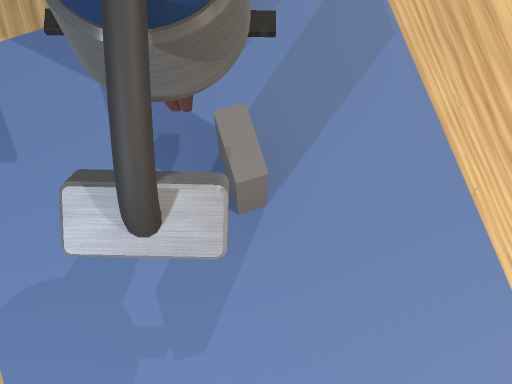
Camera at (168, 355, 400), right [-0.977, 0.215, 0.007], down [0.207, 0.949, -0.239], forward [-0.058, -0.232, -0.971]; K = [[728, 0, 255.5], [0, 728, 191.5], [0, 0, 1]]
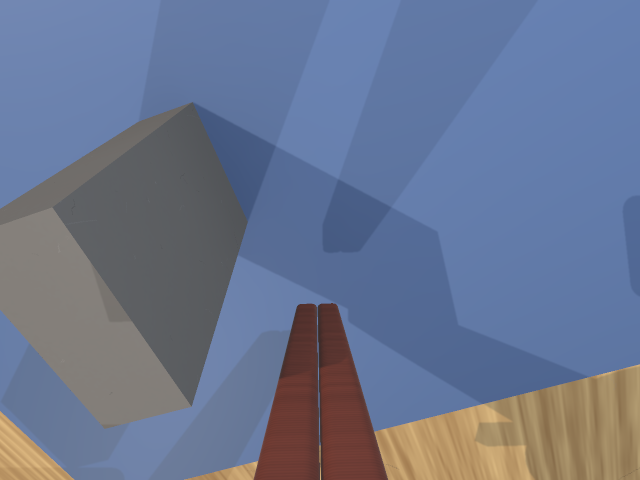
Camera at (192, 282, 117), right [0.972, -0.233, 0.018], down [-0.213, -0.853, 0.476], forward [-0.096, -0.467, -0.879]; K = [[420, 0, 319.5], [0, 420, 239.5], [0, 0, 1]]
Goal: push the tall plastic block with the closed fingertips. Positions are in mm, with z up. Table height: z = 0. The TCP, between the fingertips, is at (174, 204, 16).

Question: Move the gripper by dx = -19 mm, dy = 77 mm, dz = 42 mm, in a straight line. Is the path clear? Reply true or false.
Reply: false
